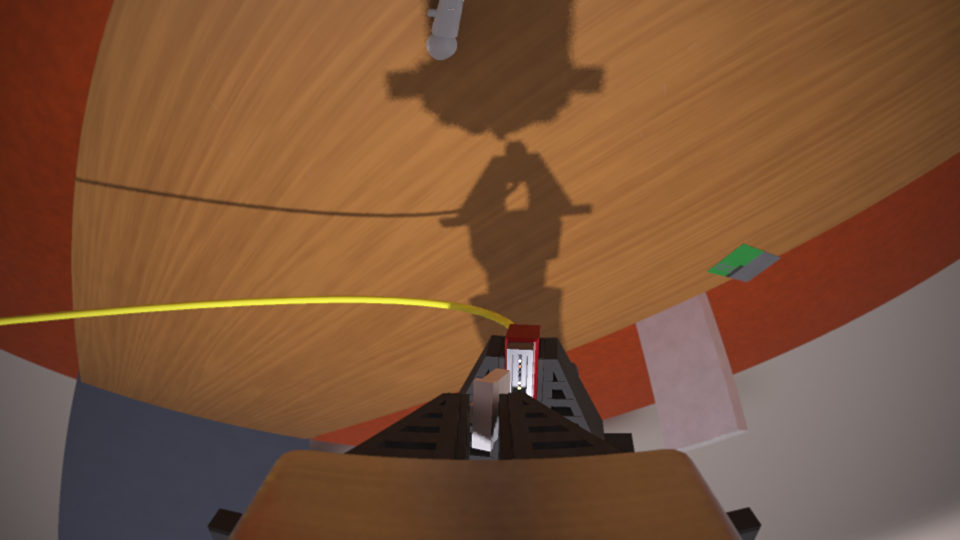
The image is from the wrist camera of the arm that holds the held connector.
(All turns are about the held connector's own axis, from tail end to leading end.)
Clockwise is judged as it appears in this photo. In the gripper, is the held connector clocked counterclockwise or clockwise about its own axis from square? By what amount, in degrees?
Clockwise, 2.1°
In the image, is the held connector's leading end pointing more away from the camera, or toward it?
Away
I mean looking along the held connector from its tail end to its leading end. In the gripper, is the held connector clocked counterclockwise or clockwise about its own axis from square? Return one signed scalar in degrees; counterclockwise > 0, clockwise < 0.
-2.1
